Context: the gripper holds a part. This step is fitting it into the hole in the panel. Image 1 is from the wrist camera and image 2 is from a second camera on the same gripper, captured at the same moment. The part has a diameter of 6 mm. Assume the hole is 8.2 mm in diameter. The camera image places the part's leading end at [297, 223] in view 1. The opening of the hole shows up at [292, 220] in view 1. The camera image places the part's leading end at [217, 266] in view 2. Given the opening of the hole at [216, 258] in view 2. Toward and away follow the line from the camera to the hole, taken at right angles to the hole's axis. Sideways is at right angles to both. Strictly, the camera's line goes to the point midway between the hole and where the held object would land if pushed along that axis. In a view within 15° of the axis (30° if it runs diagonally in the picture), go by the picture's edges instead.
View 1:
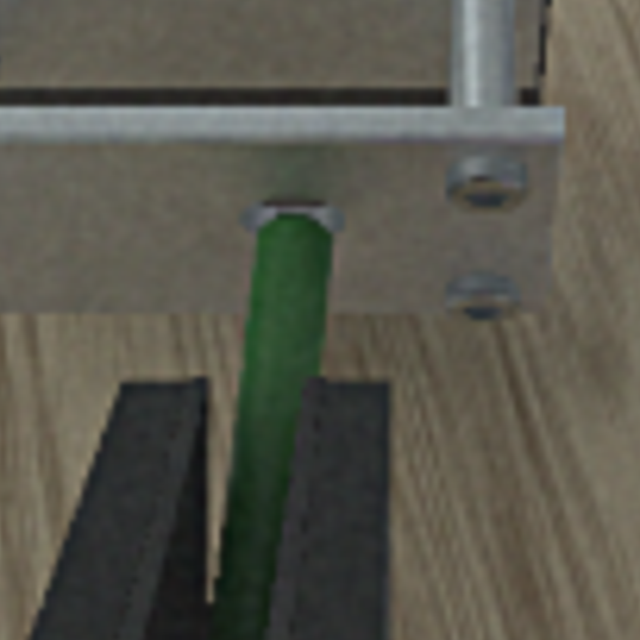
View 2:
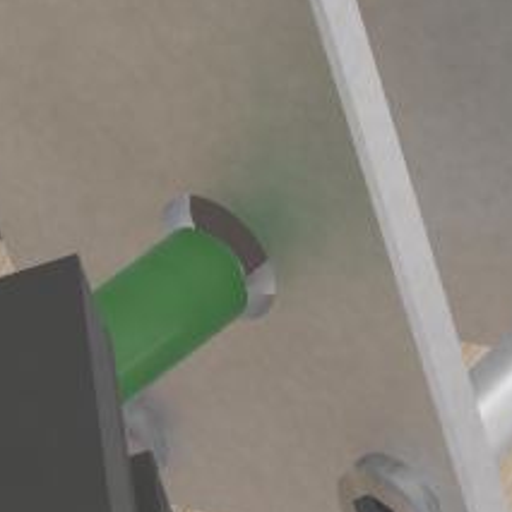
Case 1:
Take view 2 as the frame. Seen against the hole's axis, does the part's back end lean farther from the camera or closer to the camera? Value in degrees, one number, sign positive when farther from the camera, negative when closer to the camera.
-2

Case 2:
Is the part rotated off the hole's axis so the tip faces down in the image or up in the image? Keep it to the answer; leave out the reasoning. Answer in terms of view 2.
Down

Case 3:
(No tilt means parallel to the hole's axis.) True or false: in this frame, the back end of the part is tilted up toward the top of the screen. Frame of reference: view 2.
True

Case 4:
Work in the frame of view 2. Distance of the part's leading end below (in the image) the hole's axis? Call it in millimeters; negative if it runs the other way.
0.4
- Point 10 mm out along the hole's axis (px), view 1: [286, 352]
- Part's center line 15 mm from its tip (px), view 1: [275, 425]
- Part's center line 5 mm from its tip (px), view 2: [158, 310]
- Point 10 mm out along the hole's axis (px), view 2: [99, 356]
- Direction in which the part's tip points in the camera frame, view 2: [0.69, -0.49, 0.54]
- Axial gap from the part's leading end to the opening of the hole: 0.3 mm
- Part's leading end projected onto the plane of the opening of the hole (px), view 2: [220, 263]
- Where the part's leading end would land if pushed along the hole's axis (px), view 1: [297, 219]
